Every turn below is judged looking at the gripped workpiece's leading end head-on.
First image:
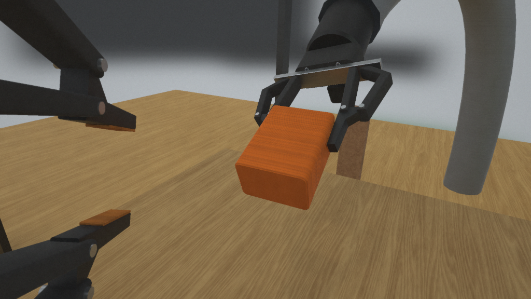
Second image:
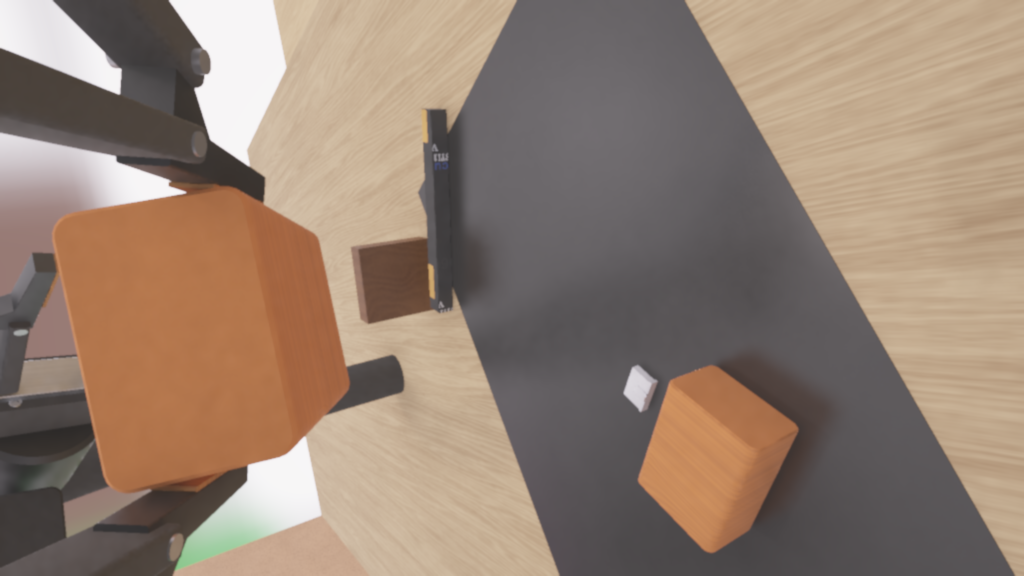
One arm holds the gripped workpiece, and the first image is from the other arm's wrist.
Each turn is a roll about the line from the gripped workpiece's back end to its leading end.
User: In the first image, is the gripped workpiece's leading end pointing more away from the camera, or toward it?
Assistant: Toward
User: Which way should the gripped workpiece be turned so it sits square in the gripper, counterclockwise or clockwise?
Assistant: Counterclockwise
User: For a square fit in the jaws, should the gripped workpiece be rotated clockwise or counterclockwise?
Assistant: Counterclockwise
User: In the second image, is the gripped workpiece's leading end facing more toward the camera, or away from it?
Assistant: Away
